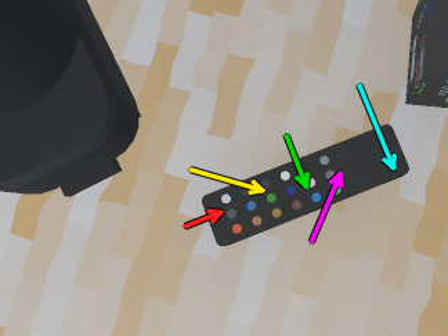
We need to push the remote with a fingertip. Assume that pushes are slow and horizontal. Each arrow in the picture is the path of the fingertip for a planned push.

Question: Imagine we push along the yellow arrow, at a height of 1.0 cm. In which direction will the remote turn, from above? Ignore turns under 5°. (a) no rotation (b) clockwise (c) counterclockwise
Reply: c
